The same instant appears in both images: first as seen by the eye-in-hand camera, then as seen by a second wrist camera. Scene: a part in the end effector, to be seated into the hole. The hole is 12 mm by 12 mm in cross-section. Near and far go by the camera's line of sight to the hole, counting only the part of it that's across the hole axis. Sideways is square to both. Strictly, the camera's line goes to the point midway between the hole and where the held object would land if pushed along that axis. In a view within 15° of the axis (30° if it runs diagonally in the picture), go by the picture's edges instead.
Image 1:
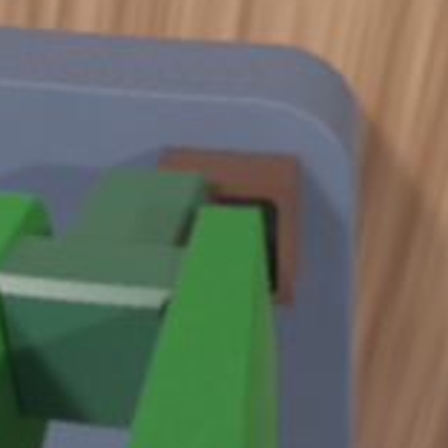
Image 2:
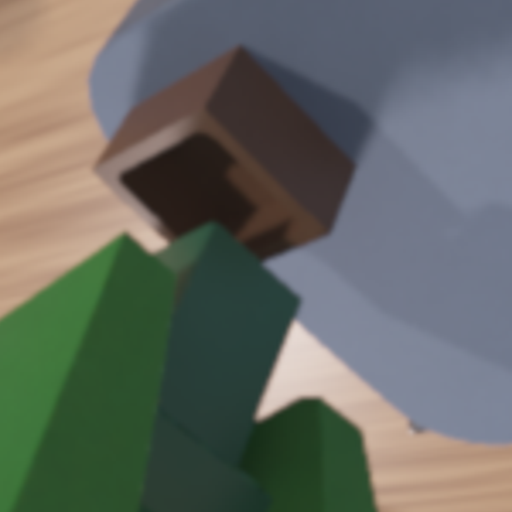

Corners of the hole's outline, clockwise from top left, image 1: [162, 190], [278, 198], [279, 295], [168, 287]
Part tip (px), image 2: [220, 280]
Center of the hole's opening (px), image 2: [207, 203]
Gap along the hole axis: 2 mm
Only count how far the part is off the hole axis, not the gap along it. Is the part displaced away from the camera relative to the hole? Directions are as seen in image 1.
No
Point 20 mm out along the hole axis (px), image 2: [111, 392]
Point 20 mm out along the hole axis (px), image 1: [187, 353]
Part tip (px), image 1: [157, 214]
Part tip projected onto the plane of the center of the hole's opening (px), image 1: [160, 207]
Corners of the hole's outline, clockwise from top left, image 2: [111, 176], [204, 126], [307, 228], [210, 270]
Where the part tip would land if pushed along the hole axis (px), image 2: [227, 265]
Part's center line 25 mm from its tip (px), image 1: [93, 353]
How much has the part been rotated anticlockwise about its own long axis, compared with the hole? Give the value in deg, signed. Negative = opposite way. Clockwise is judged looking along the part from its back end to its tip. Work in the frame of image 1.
2
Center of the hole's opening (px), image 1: [221, 244]
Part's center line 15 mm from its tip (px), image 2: [156, 419]
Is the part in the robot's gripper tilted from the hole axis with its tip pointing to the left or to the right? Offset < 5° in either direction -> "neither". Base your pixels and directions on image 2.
neither
